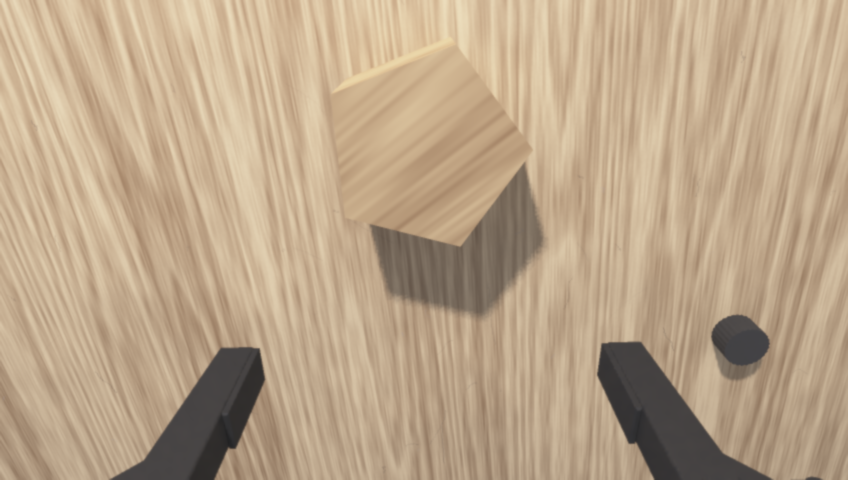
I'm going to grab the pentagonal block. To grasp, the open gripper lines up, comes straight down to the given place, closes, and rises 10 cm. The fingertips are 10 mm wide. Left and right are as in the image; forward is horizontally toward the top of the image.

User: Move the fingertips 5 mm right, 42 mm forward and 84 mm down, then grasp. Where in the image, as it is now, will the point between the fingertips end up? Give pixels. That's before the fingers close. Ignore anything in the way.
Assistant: (442, 124)

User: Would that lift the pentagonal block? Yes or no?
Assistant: Yes

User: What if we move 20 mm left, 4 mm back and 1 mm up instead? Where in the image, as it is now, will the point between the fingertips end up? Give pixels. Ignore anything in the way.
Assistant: (352, 377)

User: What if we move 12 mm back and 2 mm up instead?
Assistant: (430, 403)

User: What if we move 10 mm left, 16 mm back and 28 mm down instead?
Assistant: (398, 345)

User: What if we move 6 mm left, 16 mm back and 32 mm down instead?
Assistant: (411, 340)

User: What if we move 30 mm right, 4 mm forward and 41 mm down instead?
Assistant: (521, 271)

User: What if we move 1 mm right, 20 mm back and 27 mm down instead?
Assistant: (432, 359)
